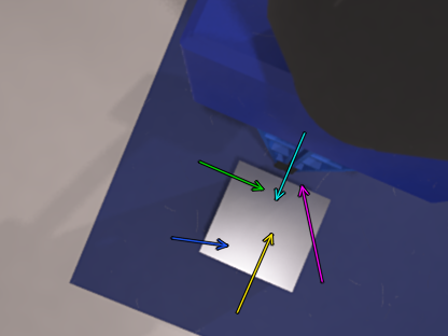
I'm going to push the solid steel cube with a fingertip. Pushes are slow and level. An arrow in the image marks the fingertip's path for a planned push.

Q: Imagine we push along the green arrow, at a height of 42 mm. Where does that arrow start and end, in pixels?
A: From (199, 161) to (262, 189)

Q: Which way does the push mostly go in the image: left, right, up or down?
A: right

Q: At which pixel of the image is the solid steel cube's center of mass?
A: (261, 226)

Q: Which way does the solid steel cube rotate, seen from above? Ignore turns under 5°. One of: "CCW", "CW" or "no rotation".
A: CW
